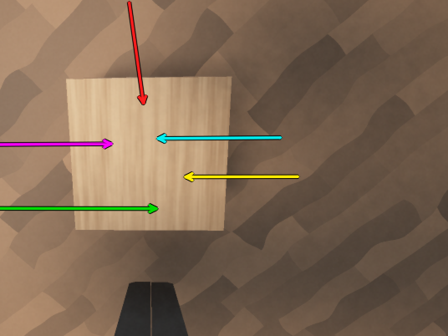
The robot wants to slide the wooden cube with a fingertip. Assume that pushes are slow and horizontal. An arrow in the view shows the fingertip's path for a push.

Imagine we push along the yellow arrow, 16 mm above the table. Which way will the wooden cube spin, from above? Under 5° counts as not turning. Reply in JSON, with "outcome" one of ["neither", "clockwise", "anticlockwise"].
{"outcome": "clockwise"}
